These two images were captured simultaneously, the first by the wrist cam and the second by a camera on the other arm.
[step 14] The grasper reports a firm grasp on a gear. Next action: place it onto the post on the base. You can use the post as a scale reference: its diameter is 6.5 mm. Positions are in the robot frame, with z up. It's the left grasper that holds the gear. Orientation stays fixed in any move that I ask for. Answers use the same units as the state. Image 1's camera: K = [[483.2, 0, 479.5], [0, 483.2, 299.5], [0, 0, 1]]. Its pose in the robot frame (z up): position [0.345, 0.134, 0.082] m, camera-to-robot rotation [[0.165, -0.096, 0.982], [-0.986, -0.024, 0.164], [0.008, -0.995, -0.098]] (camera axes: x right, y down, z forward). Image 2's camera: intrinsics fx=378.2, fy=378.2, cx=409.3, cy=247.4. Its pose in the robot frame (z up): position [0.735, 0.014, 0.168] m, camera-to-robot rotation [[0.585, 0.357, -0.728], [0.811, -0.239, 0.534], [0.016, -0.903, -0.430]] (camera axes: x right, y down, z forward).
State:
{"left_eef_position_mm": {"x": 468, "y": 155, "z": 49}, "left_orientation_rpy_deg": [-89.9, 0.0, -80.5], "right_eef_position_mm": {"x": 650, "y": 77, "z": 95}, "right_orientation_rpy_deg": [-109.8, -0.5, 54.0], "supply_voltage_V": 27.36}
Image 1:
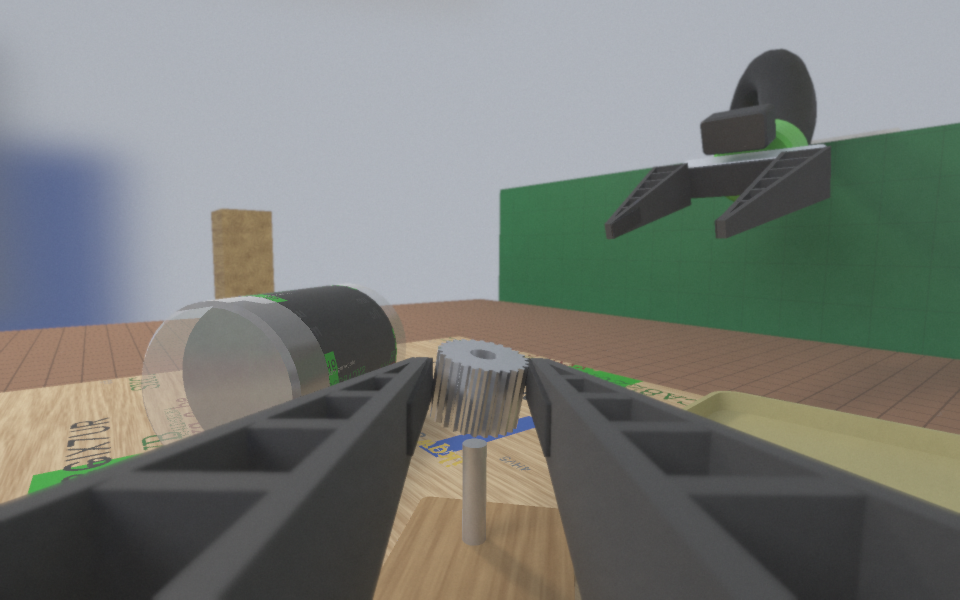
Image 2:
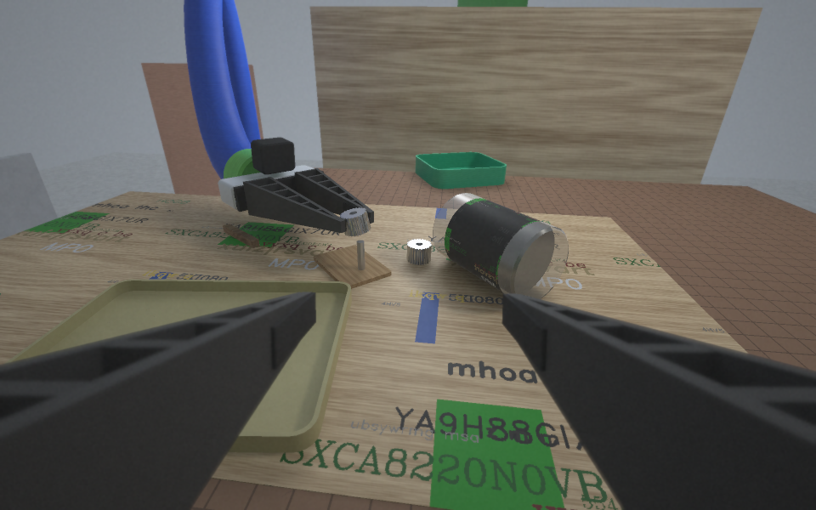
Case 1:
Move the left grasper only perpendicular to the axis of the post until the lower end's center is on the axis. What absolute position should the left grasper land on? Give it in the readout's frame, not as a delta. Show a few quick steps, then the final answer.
Now at {"x": 468, "y": 155, "z": 49}
Move by {"x": 4, "y": 0, "z": 0}
x: 468 + 4 = 472
y: 155 + 0 = 155
z: 49 + 0 = 49
=> {"x": 472, "y": 155, "z": 49}
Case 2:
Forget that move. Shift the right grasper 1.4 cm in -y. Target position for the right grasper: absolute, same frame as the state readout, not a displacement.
{"x": 650, "y": 63, "z": 95}
